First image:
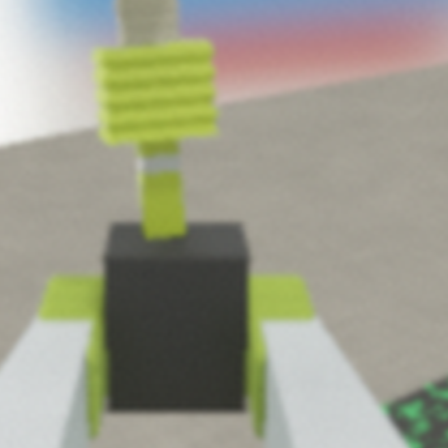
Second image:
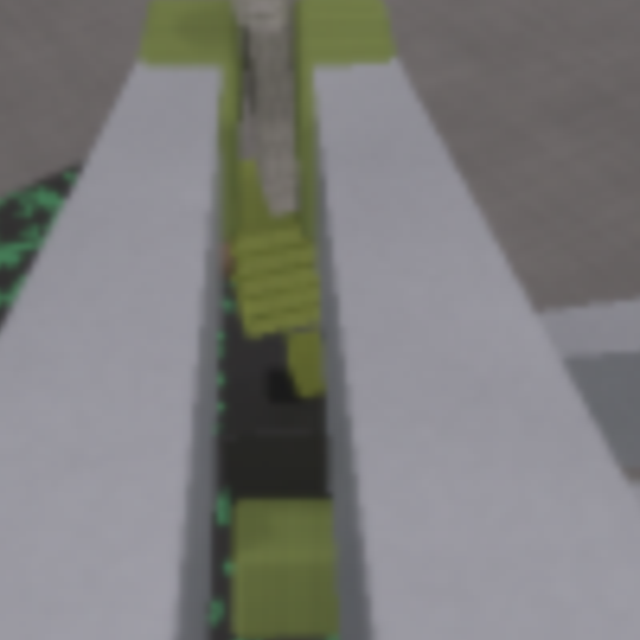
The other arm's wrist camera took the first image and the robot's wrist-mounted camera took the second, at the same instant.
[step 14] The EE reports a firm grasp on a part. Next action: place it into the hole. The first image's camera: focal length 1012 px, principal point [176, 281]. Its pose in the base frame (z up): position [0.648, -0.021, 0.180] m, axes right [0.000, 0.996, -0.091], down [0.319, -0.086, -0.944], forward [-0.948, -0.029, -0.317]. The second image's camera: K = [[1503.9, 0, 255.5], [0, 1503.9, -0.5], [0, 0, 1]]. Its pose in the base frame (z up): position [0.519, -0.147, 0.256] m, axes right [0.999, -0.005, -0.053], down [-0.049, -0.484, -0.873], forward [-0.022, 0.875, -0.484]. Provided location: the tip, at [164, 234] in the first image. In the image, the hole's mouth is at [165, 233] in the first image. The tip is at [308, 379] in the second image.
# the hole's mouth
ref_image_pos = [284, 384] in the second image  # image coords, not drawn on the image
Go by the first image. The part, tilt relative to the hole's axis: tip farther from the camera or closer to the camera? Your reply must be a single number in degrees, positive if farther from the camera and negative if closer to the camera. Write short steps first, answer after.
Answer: If it were straight, the part would be seen about 74° from end-on
It's seen about 78° from end-on
Its tail end leans 78 - 74 = 4° farther from the camera, so its tip points closer to the camera
Answer: -4

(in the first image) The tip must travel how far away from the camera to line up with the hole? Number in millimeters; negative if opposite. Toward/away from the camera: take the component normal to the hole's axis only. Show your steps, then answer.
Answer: The first image: tip at [164, 234], hole at [165, 233]
The second image: tip at [308, 379], hole at [284, 384]
Let g be the gap along the axis, d the offset away from the first image's camera, and s the offset to the right in the first image
s ≈ -0.1 mm
In the first image it looks -0.1 mm out along the axis: 0.96 g + 0.27 d = -0.1
In the second image it looks 2.6 mm across the axis (right is positive): -1.0 d + 0.01 s = 2.6
Solving: g = 0.6 mm, d = -2.6 mm
Answer: 2.6

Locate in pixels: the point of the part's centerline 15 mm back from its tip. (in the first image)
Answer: [155, 121]

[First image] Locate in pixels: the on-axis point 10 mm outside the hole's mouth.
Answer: [165, 161]

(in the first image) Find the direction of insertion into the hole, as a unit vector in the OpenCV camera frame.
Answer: [0.00, 0.95, 0.32]

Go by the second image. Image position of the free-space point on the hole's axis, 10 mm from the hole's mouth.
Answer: [279, 306]

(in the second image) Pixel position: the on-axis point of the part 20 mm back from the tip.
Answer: [288, 227]

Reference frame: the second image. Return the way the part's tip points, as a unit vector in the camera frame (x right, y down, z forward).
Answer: [0.12, 0.88, 0.47]

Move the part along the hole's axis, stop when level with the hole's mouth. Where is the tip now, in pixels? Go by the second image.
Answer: [308, 383]

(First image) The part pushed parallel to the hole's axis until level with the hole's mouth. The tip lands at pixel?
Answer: [164, 238]

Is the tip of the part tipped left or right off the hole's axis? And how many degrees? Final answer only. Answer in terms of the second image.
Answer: 3 degrees right
